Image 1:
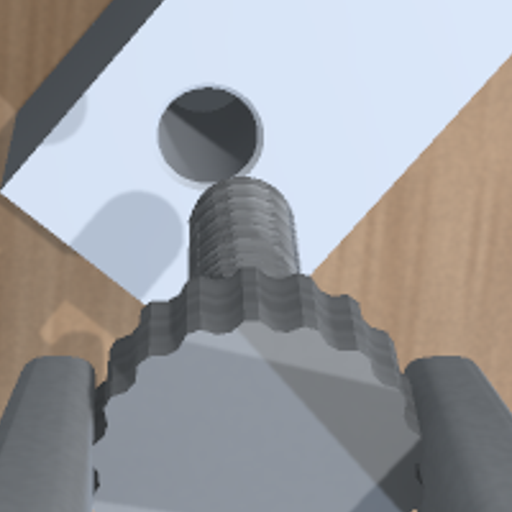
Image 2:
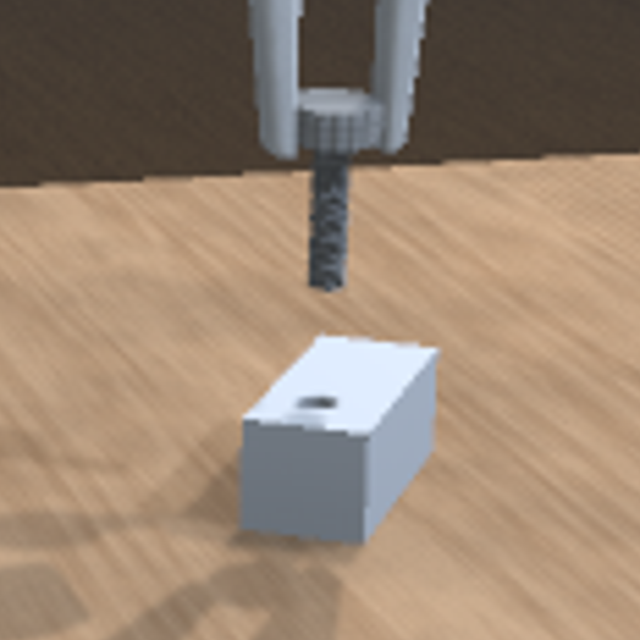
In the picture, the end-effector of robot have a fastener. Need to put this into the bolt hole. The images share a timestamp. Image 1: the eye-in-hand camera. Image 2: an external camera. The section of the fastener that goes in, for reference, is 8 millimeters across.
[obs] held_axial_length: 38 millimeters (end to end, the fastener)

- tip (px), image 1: (241, 223)
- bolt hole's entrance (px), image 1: (207, 137)
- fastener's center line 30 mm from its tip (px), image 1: (253, 411)
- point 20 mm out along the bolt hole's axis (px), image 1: (213, 218)
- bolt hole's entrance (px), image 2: (315, 401)
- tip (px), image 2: (326, 285)
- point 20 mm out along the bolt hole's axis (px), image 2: (318, 305)
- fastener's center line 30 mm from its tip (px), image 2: (332, 139)
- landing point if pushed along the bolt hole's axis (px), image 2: (322, 399)
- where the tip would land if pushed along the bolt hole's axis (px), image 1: (230, 126)
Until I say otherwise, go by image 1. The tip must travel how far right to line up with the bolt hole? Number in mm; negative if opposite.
-2.1
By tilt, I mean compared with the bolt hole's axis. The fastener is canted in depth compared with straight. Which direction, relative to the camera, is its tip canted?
Toward the camera
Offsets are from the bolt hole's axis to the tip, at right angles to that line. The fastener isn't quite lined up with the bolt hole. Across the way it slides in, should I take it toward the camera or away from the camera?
away
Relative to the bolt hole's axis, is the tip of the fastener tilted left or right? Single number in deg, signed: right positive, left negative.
1
